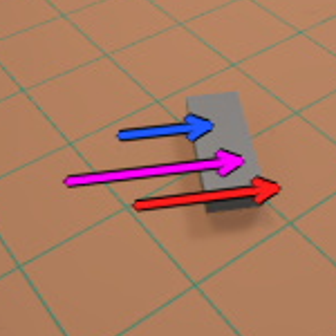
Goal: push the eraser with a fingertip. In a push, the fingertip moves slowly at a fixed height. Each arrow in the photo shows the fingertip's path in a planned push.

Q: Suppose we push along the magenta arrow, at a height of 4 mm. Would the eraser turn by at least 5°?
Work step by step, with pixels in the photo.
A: The push goes from (68, 181) to (238, 161).
In the photo, it goes mostly right.
The center of mass is at (222, 148).
The push's line passes below the center of mass.
Pushing right, below the center of mass, turns it counterclockwise.
Answer: Yes
